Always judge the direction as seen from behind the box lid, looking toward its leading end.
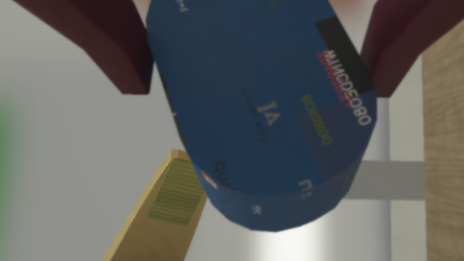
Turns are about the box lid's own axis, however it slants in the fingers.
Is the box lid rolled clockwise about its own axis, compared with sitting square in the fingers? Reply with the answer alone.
no

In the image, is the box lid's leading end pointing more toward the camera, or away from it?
away

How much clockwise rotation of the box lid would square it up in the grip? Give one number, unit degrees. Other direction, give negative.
23
